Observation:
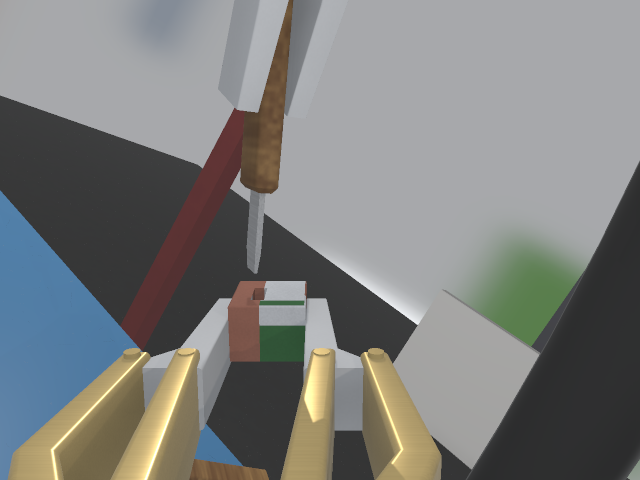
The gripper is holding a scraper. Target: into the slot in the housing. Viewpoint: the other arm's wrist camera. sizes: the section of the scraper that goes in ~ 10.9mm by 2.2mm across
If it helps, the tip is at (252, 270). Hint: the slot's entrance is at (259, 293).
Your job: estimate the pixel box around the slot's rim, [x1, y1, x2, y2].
[250, 287, 267, 300]
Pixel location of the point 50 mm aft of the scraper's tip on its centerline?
(261, 136)
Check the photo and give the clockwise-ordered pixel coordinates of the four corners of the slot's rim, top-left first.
(254, 287), (267, 287), (263, 300), (250, 300)
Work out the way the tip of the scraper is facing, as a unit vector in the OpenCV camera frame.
[-0.09, 0.98, 0.19]
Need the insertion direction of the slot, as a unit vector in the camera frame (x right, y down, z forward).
[0.00, 0.98, 0.22]
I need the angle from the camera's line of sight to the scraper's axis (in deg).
74.6°
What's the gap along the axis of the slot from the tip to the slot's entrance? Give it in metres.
0.0085 m
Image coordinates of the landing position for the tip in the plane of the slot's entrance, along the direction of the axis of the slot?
(252, 291)
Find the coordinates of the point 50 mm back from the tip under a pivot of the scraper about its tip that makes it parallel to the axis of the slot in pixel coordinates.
(248, 135)
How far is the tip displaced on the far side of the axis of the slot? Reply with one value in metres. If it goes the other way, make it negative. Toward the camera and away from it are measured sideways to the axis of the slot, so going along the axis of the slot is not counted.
0.0031
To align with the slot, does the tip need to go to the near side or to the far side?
near side
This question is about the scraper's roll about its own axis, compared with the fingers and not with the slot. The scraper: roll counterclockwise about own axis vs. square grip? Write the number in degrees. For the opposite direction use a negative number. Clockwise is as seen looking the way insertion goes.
-10.3
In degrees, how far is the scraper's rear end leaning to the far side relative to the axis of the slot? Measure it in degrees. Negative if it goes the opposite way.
1.1
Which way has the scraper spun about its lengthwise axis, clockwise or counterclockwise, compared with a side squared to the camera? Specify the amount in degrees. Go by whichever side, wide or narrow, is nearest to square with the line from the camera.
counterclockwise, 18.3°
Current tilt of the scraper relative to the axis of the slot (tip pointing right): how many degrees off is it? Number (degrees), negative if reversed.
-5.6
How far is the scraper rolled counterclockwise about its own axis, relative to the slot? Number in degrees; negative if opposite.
24.2
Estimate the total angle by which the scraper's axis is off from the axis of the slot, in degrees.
5.7°
